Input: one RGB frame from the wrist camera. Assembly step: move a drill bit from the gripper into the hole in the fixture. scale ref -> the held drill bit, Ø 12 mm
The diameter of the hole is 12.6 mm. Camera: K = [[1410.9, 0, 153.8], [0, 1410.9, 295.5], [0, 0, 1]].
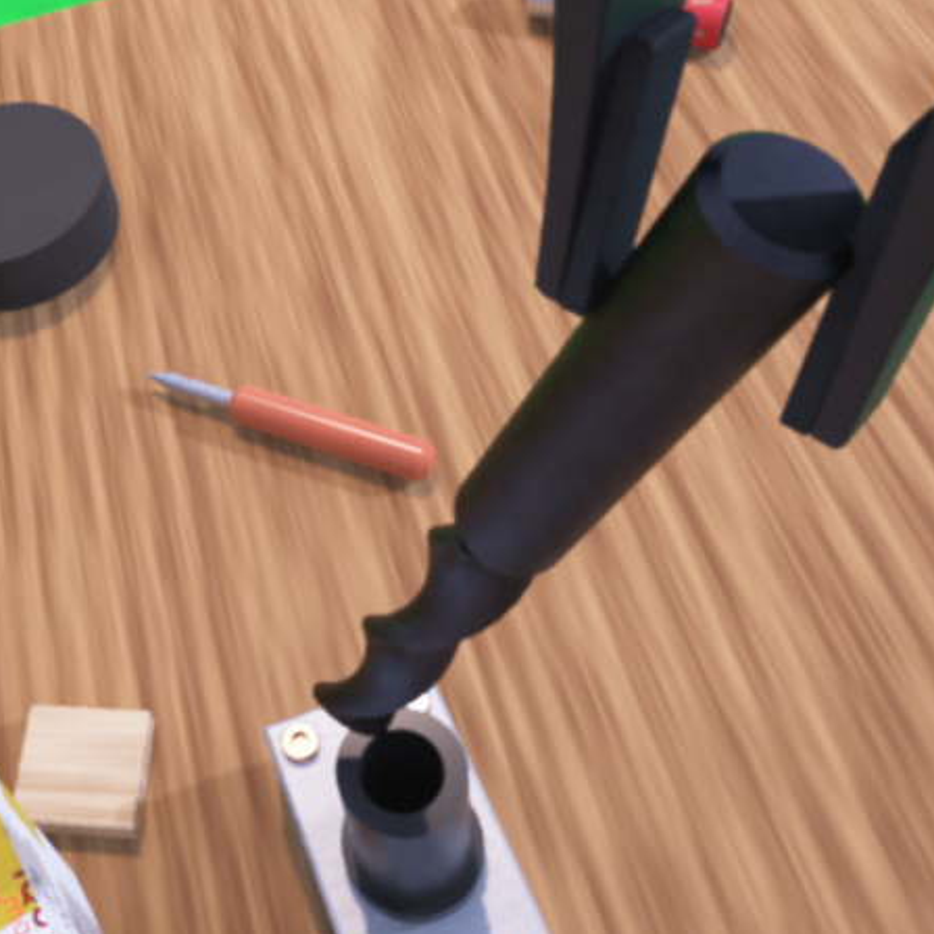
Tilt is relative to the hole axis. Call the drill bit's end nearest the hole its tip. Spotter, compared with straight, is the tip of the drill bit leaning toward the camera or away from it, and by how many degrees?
Away from the camera, 9°
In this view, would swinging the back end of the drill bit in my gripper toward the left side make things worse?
No
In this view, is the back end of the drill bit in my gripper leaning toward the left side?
No
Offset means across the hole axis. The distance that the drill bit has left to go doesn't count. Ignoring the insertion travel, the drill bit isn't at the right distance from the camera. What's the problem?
It's too far from the camera.
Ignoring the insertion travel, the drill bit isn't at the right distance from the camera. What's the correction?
Bring it closer to the camera.
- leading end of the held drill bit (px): [349, 709]
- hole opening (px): [401, 770]
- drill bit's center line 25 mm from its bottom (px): [393, 657]
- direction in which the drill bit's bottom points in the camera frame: [-0.11, 0.51, 0.85]
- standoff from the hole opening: 10.9 mm
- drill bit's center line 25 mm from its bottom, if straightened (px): [333, 635]
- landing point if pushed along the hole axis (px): [355, 737]
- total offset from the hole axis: 8.3 mm
